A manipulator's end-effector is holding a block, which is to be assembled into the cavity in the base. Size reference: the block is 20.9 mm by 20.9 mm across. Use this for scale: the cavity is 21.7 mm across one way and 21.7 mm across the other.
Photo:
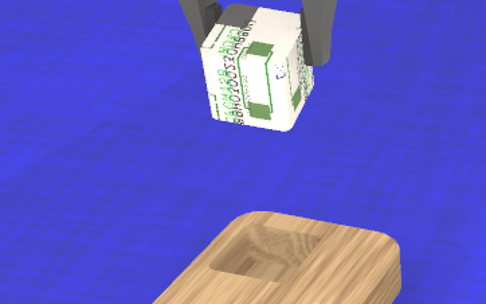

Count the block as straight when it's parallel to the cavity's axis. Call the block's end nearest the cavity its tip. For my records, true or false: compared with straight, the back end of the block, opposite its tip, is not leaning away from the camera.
True
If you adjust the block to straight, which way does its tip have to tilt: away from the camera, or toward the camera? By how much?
Toward the camera, 13 degrees
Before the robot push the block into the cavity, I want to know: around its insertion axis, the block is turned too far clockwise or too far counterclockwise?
Too far counterclockwise
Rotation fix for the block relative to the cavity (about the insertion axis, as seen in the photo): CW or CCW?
CW
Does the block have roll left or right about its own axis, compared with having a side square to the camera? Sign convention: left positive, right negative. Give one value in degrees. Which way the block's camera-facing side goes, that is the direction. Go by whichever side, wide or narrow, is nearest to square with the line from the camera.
+25
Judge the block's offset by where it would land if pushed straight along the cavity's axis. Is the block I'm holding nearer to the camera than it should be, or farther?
It's farther than it should be.
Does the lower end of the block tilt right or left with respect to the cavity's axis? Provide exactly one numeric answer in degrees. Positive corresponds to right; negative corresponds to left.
+1
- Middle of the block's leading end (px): [263, 99]
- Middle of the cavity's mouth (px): [265, 252]
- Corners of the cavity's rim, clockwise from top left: [247, 222], [324, 237], [284, 284], [204, 268]
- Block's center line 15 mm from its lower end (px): [257, 53]
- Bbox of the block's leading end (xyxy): [209, 67, 316, 132]
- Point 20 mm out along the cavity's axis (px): [257, 184]
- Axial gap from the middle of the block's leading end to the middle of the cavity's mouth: 29.5 mm
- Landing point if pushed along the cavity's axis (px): [275, 196]
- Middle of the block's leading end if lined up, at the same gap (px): [252, 150]
